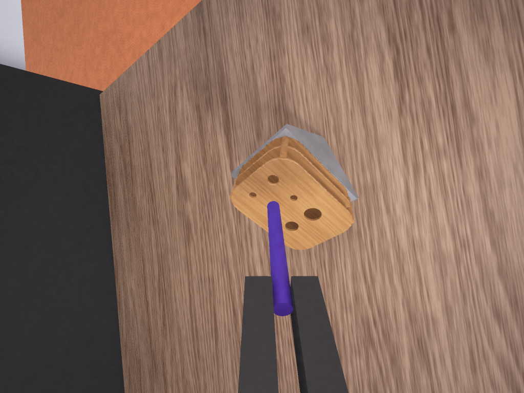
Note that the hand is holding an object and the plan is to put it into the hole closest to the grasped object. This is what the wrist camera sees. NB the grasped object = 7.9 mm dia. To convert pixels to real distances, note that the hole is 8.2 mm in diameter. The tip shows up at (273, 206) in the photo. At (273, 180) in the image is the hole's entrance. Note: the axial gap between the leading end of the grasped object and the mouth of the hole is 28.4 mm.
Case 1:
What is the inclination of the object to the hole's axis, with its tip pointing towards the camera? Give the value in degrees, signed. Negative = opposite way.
-12

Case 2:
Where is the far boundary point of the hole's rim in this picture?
(272, 184)

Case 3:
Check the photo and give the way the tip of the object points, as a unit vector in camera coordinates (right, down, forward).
[-0.01, -0.49, 0.87]

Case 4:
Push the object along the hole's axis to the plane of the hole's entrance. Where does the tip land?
(277, 179)
